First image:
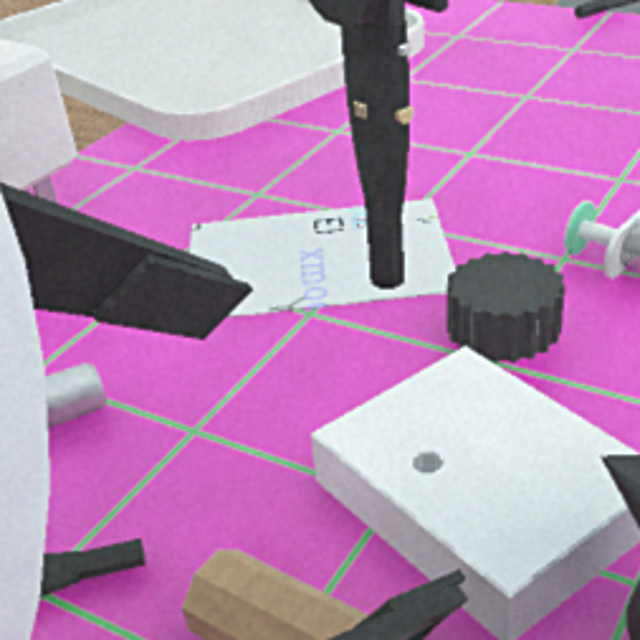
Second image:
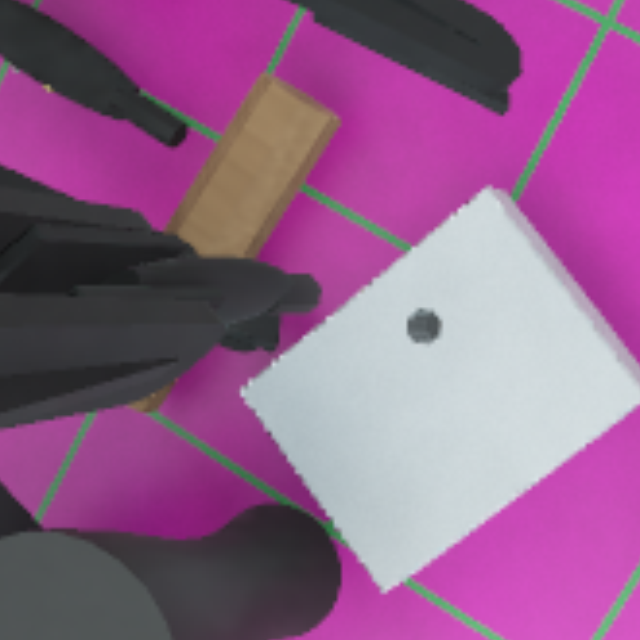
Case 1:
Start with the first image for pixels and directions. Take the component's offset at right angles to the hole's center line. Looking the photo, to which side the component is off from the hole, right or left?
Left

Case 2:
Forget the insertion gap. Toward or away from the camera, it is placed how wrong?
Too much toward the camera
